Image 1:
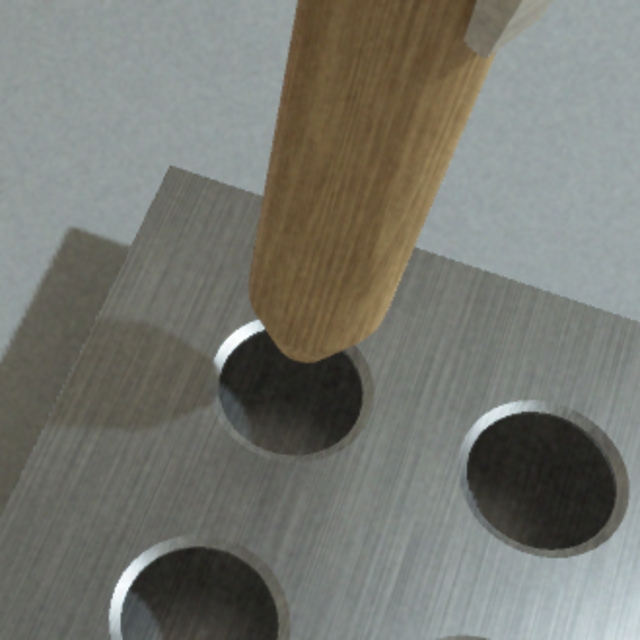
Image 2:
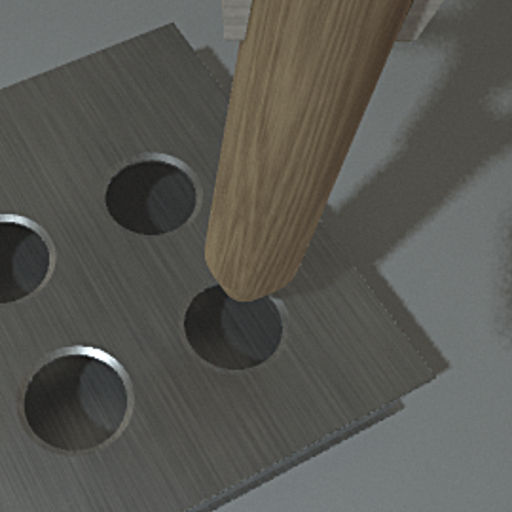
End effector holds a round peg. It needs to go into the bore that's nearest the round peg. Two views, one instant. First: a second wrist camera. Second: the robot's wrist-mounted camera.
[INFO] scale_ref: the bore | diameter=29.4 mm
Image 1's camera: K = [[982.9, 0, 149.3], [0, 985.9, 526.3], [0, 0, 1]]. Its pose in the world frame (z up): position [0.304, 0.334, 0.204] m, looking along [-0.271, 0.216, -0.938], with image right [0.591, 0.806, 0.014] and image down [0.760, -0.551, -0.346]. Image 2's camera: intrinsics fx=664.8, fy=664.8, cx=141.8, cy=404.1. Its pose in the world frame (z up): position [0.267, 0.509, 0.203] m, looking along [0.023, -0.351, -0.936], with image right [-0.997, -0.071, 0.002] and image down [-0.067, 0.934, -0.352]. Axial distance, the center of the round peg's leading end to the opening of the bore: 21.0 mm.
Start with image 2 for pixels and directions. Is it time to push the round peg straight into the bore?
Yes. It's lined up and straight, so guide it straight in.
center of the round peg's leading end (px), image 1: [305, 334]
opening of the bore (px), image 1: [291, 386]
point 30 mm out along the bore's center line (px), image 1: [317, 303]
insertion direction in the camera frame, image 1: [-0.01, 0.35, 0.94]
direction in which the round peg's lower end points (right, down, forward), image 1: [-0.01, 0.35, 0.94]
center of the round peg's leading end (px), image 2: [243, 283]
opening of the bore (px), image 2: [233, 323]
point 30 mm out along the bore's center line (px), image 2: [249, 267]
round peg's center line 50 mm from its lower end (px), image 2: [282, 149]
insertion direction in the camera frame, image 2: [0.00, 0.35, 0.94]
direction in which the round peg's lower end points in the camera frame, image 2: [-0.01, 0.35, 0.94]
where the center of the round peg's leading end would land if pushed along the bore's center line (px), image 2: [233, 320]
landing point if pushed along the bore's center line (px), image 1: [288, 389]
